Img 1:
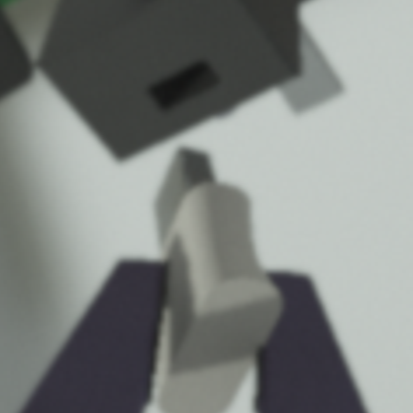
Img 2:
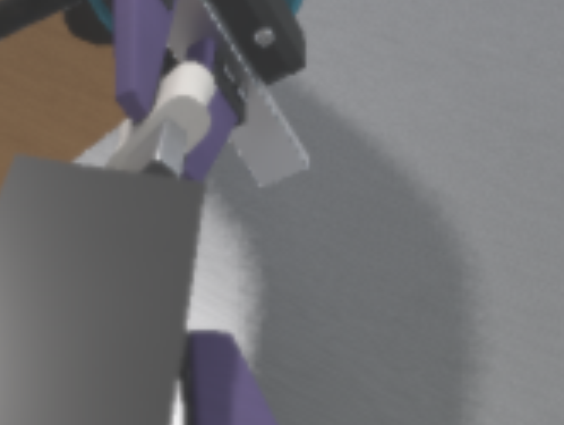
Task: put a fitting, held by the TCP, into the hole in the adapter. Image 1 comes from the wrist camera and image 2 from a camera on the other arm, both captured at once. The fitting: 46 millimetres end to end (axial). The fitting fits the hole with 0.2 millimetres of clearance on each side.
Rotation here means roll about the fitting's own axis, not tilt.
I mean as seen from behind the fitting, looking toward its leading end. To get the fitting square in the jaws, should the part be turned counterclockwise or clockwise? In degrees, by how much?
Counterclockwise, 17 degrees
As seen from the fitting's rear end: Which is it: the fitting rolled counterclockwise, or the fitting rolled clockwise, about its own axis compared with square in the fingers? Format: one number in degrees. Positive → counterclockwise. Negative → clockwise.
-17
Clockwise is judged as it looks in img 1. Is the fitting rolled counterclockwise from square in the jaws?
No
